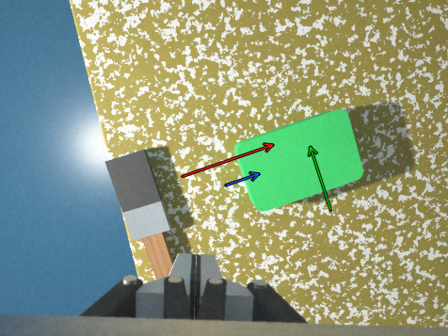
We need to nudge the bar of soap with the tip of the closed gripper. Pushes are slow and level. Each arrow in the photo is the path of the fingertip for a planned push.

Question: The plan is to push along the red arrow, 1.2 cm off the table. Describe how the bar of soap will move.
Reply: It slides, and turns clockwise by about 25° (seen from above).
